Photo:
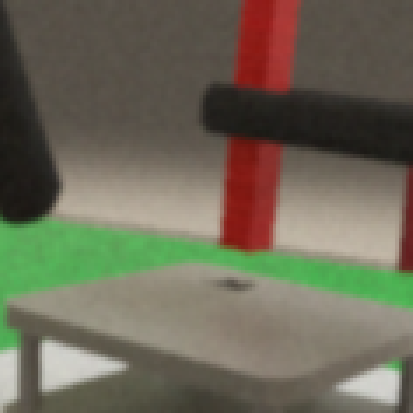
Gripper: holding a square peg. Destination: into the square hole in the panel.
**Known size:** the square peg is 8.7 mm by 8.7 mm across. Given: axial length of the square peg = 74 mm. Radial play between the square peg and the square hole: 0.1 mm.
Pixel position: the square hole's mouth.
(233, 283)

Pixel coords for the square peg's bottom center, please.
(246, 248)

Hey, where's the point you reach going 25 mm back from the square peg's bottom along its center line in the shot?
(256, 137)

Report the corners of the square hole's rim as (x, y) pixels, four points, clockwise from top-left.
(205, 282), (228, 277), (260, 285), (237, 290)

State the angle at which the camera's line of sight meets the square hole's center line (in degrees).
78

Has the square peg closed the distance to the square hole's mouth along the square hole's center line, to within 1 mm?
No

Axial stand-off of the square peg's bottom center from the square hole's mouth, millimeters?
8.6 mm

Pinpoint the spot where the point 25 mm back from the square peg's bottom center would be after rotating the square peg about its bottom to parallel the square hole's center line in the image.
(256, 137)

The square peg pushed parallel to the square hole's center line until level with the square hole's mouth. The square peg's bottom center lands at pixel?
(243, 286)

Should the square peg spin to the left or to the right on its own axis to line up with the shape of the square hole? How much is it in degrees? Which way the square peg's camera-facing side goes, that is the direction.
Can't tell exactly from this view: probably between 26° left and 16° right. I'd look again from closer, or from another side.

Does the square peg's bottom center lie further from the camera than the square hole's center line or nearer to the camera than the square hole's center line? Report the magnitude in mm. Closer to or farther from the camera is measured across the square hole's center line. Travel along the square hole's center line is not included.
Hard to tell from this view: somewhere between 13.0 mm nearer and 3.0 mm further. I'd look again from closer, or from another side.

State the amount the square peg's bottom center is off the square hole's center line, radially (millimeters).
2.8
